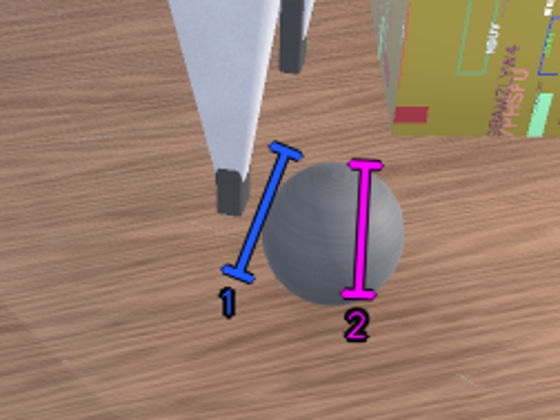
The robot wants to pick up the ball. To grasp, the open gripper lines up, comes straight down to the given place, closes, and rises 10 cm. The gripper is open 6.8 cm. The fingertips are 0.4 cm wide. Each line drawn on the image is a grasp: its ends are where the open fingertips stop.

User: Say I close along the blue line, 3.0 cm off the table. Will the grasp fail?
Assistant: Yes
